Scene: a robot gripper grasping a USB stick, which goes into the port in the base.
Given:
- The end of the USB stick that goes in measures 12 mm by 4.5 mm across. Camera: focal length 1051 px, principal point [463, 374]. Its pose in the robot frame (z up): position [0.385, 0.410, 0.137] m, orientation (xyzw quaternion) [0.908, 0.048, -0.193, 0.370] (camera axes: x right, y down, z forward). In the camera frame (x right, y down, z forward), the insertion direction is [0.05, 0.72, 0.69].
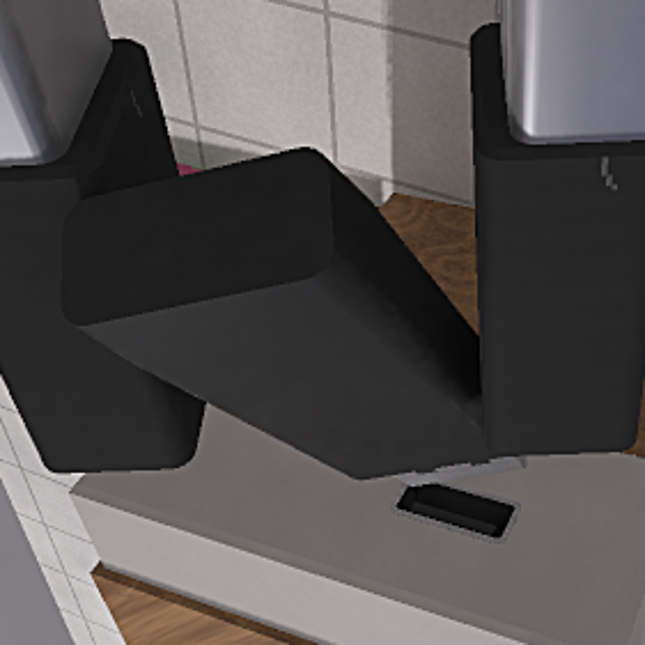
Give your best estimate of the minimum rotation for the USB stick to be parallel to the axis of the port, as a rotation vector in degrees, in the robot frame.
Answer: [-31, 0, -1]
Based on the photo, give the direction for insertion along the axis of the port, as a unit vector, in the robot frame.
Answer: [0.00, -1.00, 0.00]
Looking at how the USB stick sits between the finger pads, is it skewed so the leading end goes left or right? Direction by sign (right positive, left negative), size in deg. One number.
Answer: 14
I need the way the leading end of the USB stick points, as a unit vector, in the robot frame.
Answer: [0.01, -0.85, -0.52]
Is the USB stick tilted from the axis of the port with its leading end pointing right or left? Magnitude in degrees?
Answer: 14 degrees right
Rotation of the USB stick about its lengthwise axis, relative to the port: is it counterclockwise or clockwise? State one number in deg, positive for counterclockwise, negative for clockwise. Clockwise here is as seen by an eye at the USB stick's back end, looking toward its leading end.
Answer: 24
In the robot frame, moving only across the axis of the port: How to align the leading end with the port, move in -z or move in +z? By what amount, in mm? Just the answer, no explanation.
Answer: 2.1 mm -z
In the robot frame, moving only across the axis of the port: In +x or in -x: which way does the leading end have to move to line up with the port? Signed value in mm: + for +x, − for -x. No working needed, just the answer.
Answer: -2.8
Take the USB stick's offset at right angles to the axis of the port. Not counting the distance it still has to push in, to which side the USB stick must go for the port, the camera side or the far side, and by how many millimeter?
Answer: To the far side, 3.1 mm.
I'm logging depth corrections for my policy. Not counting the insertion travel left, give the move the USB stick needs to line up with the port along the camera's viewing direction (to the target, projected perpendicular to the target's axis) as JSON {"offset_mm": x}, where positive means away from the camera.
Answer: {"offset_mm": 3.1}
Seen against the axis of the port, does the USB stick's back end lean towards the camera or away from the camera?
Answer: towards
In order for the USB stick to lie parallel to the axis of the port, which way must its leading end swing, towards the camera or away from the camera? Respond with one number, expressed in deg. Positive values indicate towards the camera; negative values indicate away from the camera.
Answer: 28
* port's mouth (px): [455, 507]
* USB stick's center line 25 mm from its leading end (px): [381, 387]
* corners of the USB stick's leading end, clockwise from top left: [406, 443], [522, 423], [528, 468], [410, 487]
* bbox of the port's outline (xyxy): [394, 476, 516, 539]
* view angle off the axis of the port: 39 degrees
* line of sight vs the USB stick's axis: 19 degrees
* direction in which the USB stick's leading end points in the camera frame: [0.26, 0.28, 0.92]
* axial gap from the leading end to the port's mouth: 11.6 mm
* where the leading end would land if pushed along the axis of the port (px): [471, 528]
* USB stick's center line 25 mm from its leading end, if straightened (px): [449, 251]
